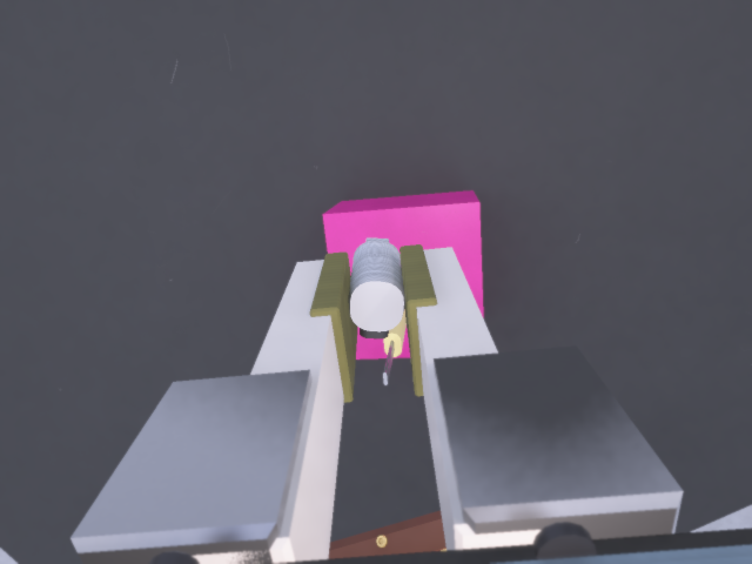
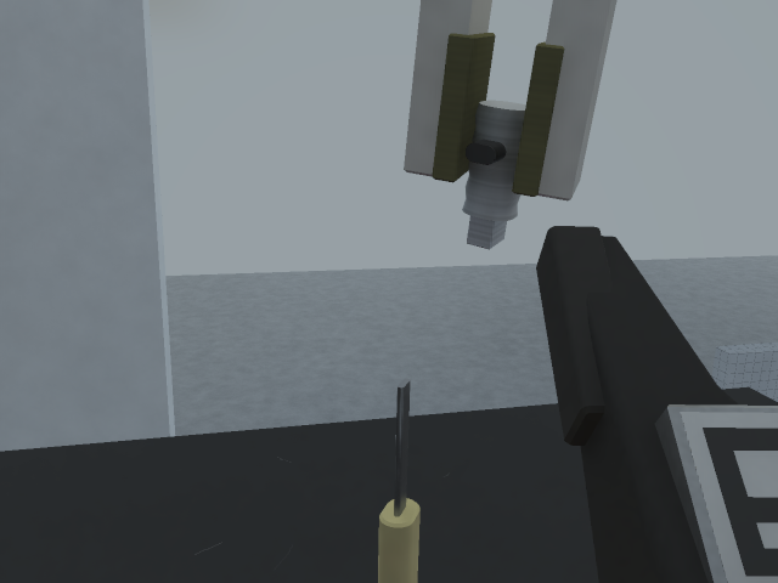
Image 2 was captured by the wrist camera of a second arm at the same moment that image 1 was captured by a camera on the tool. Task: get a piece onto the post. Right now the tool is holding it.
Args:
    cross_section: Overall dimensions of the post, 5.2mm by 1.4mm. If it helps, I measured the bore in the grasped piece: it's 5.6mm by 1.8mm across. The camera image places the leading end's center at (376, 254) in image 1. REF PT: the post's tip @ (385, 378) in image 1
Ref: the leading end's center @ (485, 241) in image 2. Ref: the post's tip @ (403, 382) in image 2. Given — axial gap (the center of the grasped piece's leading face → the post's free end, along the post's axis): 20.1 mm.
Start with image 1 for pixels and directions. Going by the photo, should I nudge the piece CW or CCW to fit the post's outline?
Nudge it 9° CCW.
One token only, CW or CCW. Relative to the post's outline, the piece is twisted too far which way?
CW
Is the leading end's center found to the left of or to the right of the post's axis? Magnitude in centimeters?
Left, 1.46 cm
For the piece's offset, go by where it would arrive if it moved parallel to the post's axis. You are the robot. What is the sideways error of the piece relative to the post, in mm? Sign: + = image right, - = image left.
-14.6 mm
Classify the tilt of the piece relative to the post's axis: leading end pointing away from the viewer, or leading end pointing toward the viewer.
Toward
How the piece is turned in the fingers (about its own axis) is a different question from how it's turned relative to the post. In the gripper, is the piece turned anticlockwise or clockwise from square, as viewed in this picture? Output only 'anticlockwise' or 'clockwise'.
clockwise
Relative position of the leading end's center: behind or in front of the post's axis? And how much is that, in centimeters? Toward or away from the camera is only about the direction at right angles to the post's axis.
In front, 5.03 cm
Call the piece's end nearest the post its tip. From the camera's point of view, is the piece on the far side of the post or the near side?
The near side
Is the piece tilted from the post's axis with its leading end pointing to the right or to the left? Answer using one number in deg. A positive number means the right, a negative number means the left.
-9
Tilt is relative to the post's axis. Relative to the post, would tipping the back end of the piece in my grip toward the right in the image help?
No
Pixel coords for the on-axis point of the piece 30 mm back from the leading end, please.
(376, 298)
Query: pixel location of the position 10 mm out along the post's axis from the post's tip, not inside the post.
(382, 392)
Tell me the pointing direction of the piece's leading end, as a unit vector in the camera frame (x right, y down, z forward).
[0.00, -0.40, 0.92]
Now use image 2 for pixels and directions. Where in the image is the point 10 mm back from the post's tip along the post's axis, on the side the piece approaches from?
(405, 335)
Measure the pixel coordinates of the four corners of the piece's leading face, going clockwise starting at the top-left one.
(465, 243), (481, 233), (504, 239), (489, 250)
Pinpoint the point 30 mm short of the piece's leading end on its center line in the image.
(503, 125)
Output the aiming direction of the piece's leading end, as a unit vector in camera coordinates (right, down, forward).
[-0.09, 0.91, 0.40]
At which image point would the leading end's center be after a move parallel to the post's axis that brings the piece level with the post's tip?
(481, 316)
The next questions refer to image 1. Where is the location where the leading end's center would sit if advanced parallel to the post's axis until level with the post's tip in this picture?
(384, 240)
